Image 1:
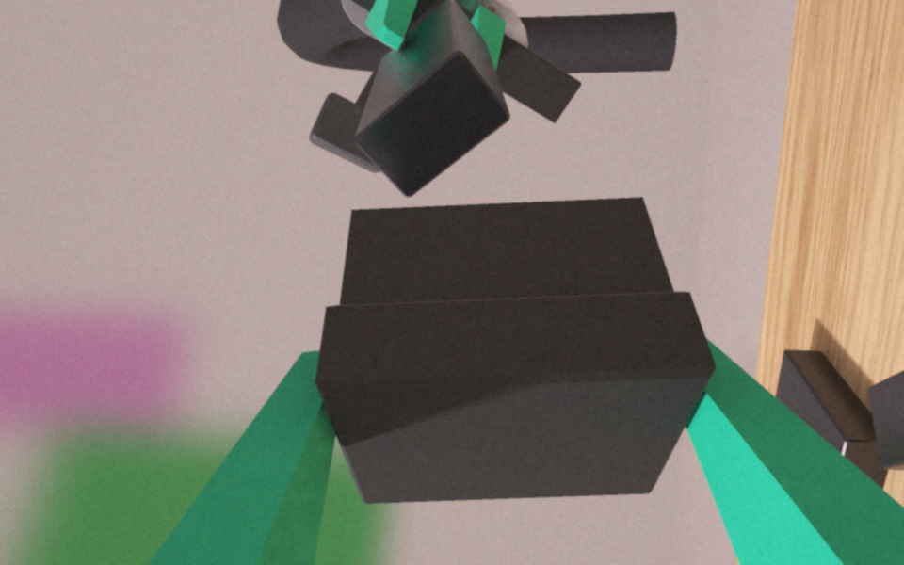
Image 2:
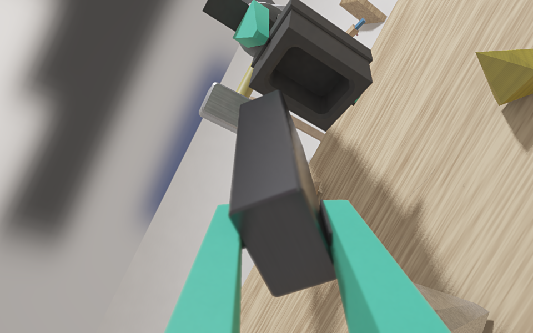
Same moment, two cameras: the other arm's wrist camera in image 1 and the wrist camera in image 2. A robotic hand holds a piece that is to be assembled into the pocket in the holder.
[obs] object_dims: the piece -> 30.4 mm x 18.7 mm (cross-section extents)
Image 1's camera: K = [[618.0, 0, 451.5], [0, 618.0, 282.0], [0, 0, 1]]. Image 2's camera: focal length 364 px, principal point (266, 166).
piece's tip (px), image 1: (431, 129)
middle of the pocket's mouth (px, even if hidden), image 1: (495, 276)
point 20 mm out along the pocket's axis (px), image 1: (489, 204)
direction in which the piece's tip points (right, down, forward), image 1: [0.02, 0.53, -0.85]
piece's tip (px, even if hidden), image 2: (272, 128)
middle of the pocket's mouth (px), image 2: (308, 84)
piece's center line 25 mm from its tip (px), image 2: (275, 154)
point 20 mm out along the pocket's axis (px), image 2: (307, 107)
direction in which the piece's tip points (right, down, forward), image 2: [-0.03, -0.47, 0.88]
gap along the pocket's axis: 35.5 mm
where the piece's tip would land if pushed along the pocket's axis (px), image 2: (279, 85)
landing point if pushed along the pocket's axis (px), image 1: (431, 247)
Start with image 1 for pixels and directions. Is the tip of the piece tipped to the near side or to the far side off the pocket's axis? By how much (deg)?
17° to the near side
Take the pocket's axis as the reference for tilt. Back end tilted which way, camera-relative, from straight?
Away from the camera.
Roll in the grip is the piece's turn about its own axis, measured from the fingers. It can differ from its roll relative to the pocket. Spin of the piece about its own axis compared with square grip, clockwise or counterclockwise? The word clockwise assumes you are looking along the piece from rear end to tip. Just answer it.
counterclockwise
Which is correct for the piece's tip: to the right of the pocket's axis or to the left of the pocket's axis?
left
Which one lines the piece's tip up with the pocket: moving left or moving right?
right
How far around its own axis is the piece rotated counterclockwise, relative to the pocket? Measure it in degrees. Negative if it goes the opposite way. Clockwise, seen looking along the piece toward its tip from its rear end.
-36
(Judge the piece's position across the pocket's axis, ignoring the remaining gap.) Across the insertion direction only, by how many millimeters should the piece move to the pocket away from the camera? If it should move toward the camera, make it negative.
+8.6 mm
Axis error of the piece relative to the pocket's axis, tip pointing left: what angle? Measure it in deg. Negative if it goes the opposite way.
-1
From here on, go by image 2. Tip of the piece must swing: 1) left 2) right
2
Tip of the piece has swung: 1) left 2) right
1
